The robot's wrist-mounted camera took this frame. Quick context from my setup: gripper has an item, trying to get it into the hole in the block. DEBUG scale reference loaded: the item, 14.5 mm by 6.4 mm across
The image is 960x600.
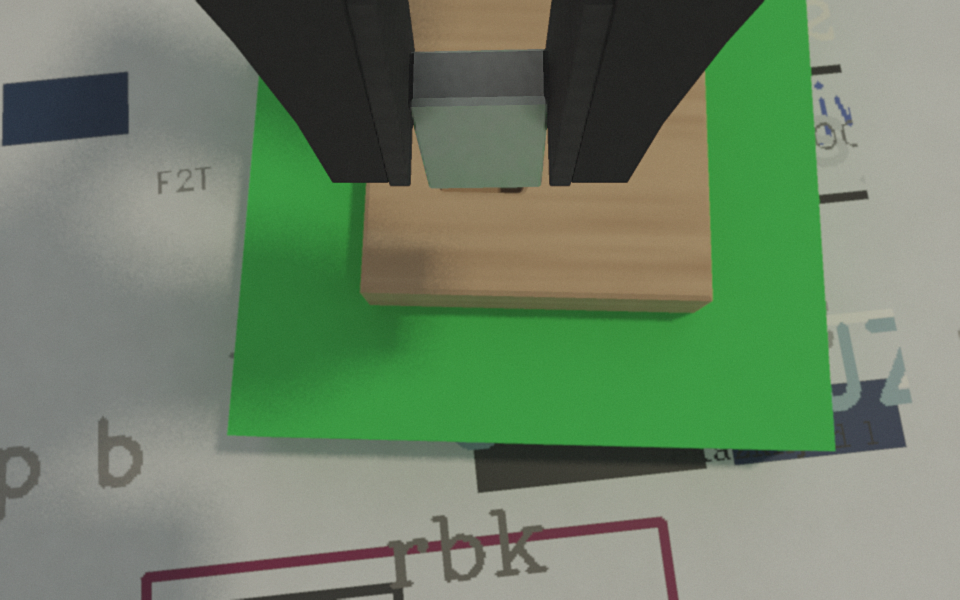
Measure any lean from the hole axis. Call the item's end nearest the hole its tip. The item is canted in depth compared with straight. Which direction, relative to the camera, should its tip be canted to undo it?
Away from the camera

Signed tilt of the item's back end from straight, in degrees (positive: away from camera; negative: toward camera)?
+4°

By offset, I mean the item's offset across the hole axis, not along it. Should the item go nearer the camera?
No

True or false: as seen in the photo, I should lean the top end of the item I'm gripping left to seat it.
False

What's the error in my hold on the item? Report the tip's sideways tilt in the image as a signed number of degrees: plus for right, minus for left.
2°
